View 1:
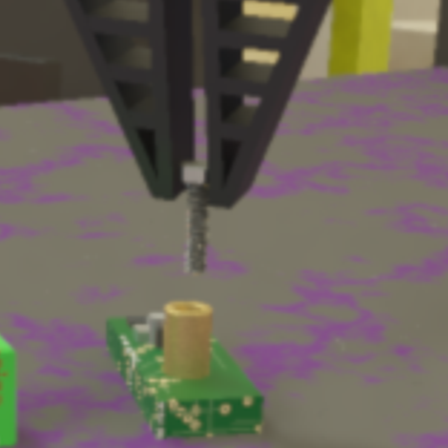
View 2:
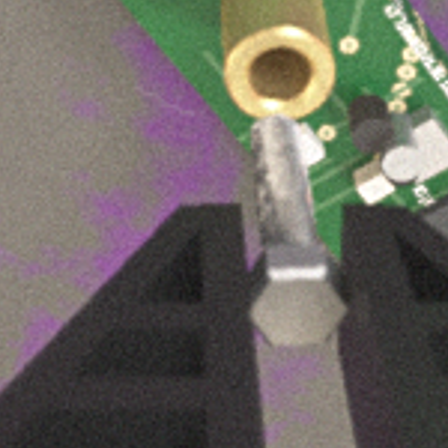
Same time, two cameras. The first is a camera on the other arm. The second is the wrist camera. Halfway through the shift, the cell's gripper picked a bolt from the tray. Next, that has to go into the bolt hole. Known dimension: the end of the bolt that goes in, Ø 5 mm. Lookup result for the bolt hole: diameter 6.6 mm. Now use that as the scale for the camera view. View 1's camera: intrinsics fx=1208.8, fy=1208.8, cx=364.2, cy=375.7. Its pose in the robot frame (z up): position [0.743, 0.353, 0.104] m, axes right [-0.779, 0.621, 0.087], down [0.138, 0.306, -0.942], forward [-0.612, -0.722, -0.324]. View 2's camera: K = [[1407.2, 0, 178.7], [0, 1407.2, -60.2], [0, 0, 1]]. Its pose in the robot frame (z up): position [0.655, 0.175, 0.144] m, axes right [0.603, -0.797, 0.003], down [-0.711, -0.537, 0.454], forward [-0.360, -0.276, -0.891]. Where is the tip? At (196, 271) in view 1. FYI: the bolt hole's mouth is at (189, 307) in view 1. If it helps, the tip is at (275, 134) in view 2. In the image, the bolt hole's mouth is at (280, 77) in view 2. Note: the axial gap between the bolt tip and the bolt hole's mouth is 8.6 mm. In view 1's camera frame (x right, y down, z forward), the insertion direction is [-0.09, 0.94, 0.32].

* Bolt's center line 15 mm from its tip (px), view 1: (198, 206)
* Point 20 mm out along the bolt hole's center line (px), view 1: (192, 222)
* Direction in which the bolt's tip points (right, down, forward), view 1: [-0.08, 0.94, 0.33]
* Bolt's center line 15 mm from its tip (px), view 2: (288, 235)
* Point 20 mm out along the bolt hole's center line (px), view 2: (295, 201)
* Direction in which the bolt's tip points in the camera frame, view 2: [-0.01, -0.45, 0.89]
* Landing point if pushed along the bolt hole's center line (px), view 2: (270, 85)
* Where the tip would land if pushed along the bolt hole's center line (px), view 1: (194, 307)
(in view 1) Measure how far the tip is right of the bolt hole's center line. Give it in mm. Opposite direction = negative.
1.2
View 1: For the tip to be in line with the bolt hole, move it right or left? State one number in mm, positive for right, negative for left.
-1.2
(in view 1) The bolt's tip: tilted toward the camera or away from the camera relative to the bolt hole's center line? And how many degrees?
0°
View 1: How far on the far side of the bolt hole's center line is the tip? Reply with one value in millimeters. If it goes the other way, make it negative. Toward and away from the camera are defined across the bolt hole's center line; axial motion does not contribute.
0.5
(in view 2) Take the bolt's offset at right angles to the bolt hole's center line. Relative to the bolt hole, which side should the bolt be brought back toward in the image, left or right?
Right
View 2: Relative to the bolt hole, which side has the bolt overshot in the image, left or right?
Left
